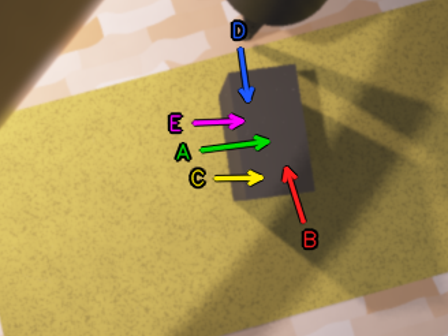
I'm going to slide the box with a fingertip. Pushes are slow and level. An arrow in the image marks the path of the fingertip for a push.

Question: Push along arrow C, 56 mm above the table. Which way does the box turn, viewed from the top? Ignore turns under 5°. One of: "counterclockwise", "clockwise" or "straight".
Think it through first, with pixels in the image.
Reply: The push goes from (215, 178) to (260, 177).
In the image, it goes mostly right.
The center of mass is at (261, 138). Projected to the push's height, it's at (268, 133).
The push's line passes below the center of mass.
Pushing right, below the center of mass, turns it counterclockwise.
Answer: counterclockwise
